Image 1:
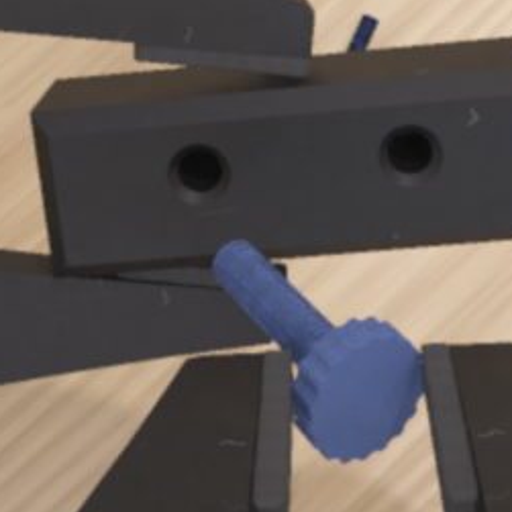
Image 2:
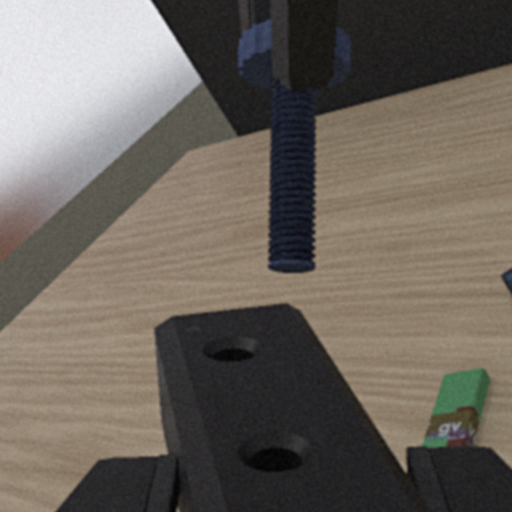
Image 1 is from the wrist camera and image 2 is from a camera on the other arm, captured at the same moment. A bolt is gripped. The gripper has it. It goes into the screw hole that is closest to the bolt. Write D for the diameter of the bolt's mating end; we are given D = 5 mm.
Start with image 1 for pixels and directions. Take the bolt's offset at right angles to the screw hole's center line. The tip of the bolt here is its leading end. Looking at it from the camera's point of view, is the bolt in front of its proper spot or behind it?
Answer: behind

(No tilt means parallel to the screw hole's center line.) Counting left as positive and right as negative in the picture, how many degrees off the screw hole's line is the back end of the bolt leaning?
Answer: -32°

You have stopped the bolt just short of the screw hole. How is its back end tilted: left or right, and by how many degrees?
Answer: Right, 32°

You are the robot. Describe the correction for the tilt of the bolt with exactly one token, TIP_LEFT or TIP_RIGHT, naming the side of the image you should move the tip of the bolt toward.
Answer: TIP_RIGHT

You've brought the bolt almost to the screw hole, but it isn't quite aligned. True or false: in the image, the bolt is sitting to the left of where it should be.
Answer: False

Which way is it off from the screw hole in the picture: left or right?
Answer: Right

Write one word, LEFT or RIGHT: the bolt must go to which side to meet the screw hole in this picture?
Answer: LEFT
